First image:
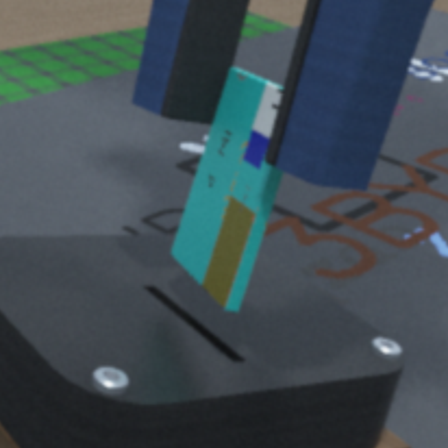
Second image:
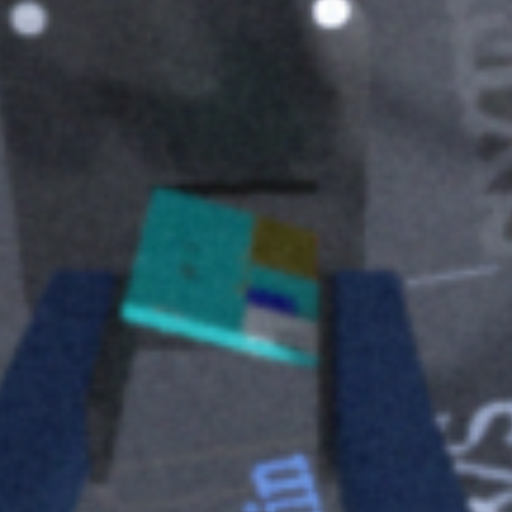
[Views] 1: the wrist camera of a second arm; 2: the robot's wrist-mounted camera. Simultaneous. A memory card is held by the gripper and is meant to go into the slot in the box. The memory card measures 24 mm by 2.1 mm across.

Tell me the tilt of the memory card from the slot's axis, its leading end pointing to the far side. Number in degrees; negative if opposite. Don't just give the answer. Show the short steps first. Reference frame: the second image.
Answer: If it were straight, the memory card would be seen about 34° from end-on
It's seen about 27° from end-on
Its tail end leans 34 - 27 = 7° to the near side, so its leading end points to the far side
So: 7
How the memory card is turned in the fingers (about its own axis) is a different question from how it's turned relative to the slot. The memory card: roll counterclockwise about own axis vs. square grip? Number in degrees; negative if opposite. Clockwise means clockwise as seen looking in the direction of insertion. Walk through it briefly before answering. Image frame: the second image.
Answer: Across its leading end, its midline runs from [152, 192] to [314, 237]
Square in the fingers, that would run from [149, 215] to [318, 214]
So it's rolled about 18° clockwise
So: -18
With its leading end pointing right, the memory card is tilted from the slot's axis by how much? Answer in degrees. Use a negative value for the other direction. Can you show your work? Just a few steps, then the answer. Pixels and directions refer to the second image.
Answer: Leading end at [234, 214]
30 mm back along its center line: [221, 328]
If it were straight, that would be at [236, 352]
The difference has a component of 14.5 px left
At about 8.27 px/mm, that's 14.5 / 8.27 = 1.8 mm
Its tail end leans asin(1.8 / 30) = 3° that way, so its leading end points right
So: 3
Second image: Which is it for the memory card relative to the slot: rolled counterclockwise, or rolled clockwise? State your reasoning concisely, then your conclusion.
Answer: Across its leading end, its midline runs from [152, 192] to [314, 237]
Matched to the slot, that would run from [149, 215] to [318, 214]
So it's rolled about 18° clockwise
So: Clockwise
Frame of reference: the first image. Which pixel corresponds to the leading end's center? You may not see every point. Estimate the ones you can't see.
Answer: [201, 281]
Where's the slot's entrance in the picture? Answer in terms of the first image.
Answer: [191, 321]
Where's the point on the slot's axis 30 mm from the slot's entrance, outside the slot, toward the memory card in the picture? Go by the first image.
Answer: [240, 137]
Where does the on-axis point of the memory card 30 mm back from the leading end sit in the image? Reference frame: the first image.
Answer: [262, 94]
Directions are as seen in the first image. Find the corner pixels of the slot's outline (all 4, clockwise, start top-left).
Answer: [141, 286], [154, 285], [246, 361], [234, 362]
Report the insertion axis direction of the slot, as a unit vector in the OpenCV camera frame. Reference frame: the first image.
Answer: [-0.23, 0.95, 0.21]
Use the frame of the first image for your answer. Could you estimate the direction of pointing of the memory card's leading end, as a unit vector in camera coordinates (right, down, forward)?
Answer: [-0.30, 0.95, 0.10]
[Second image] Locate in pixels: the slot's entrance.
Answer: [233, 188]
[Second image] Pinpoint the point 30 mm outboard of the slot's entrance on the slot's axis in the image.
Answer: [236, 317]
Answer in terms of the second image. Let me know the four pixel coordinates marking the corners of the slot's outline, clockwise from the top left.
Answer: [149, 184], [316, 178], [316, 193], [150, 198]
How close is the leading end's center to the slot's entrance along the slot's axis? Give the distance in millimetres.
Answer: 6.7 mm
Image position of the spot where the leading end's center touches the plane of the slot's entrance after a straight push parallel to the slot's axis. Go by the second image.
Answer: [233, 189]
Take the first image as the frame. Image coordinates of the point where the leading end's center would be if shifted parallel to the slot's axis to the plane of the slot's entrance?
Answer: [191, 321]
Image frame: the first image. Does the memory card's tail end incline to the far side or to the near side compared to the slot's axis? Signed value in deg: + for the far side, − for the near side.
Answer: 7
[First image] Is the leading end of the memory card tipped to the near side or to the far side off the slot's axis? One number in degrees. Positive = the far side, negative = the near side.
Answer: -7
